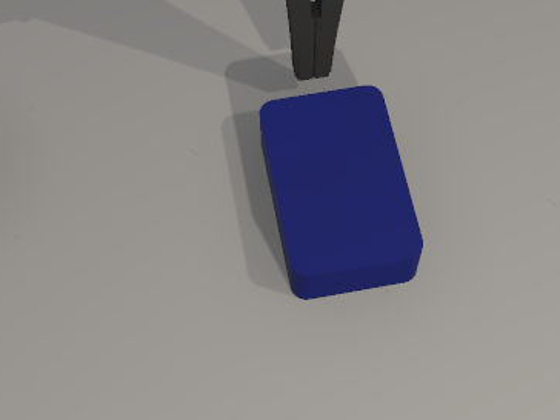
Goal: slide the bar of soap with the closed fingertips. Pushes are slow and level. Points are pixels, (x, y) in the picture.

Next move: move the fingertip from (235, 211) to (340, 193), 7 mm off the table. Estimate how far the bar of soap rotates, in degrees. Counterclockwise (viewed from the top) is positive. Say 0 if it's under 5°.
0
